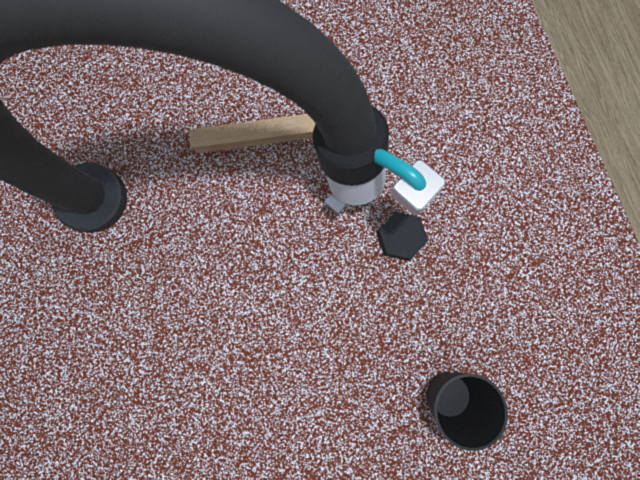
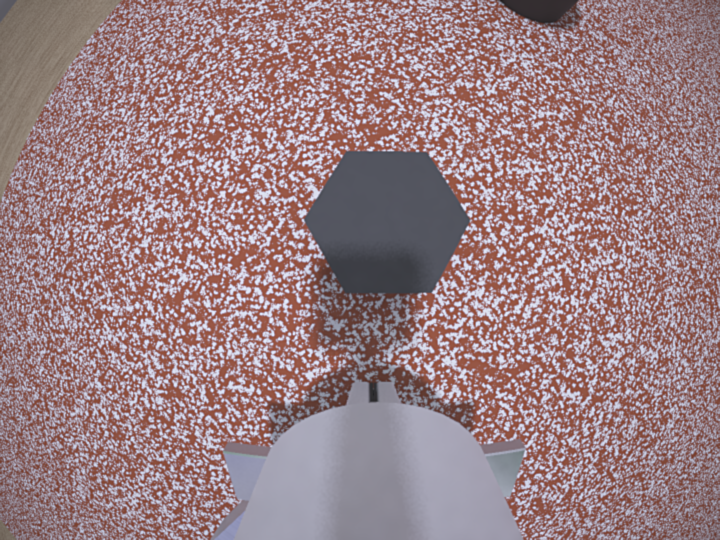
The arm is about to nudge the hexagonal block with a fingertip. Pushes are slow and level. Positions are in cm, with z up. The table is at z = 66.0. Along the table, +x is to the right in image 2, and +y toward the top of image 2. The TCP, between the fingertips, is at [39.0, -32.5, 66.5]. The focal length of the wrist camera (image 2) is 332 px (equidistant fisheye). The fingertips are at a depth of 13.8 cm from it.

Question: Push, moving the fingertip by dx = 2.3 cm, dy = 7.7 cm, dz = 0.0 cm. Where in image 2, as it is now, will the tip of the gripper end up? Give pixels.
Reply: [425, 226]

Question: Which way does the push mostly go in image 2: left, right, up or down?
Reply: up

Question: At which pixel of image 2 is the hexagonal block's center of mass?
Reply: [386, 226]

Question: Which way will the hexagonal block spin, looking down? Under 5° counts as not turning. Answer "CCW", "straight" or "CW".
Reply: CCW
